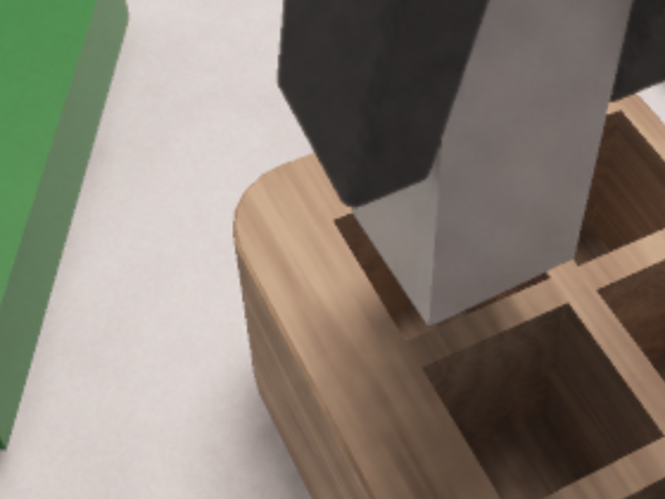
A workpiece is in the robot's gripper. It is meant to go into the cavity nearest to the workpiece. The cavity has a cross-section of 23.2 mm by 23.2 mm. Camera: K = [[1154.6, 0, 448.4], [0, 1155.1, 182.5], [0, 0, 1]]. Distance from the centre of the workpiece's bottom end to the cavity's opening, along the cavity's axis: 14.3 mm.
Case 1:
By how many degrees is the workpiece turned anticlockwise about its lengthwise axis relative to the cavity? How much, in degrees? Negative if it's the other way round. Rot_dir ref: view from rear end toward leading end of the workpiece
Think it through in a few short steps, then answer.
Across its leading end, its midline runs from x=386, y=265 to x=527, y=203
Matched to the cavity, that would run from x=385, y=263 to x=529, y=205
So it's rolled about 2° anticlockwise
=> +2
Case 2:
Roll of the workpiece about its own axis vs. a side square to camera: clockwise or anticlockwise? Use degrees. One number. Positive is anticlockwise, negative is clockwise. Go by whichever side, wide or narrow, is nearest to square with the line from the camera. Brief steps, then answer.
Across its leading end, its midline runs from x=386, y=265 to x=527, y=203
Square to the camera, that would run from x=377, y=225 to x=541, y=241
So it's rolled about 35° anticlockwise
=> +35
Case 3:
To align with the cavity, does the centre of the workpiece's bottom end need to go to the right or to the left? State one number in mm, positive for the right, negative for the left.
-2.4
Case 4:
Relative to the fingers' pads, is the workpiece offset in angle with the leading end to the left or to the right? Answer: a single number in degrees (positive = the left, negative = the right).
0
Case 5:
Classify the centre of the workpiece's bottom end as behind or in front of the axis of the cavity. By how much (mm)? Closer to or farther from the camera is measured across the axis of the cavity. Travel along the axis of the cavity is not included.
in front, 8.1 mm
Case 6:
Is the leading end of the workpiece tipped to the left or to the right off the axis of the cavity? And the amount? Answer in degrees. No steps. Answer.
0°
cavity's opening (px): x=440, y=248
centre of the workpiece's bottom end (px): x=459, y=233
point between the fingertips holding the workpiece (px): x=481, y=79
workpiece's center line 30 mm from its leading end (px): x=474, y=67
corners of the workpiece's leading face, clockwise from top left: x=347, y=207, x=485, y=150, x=573, y=260, x=428, y=328
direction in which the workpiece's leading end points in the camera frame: [-0.05, 0.64, 0.77]
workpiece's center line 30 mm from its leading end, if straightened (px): x=475, y=66
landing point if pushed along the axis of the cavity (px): x=453, y=296
